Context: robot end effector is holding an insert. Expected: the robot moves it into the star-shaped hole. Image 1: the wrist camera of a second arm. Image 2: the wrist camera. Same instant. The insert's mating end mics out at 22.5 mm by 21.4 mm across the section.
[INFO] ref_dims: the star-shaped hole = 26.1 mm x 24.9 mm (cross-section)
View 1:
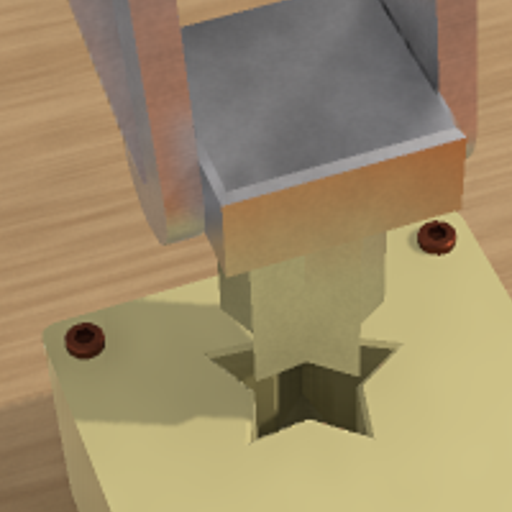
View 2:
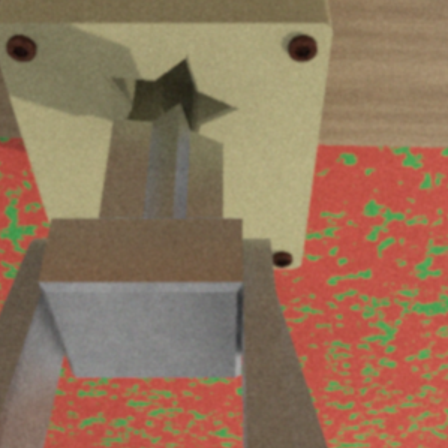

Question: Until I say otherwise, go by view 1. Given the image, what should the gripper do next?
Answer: It's lined up and straight, so guide it straight in.
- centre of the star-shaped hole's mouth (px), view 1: (305, 373)
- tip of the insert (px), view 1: (304, 325)
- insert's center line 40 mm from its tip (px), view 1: (299, 103)
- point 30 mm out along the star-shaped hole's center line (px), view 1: (301, 223)
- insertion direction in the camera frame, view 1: [0.01, 0.57, 0.82]
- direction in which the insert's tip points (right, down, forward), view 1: [0.01, 0.57, 0.82]
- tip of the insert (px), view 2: (165, 143)
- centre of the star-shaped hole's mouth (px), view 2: (167, 108)
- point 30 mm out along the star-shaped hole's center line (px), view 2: (158, 221)
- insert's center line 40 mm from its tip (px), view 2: (150, 318)
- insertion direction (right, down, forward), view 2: [0.00, -0.76, 0.65]
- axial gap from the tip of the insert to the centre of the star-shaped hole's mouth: 10 mm
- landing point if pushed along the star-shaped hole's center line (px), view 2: (167, 108)
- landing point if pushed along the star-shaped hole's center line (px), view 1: (305, 373)
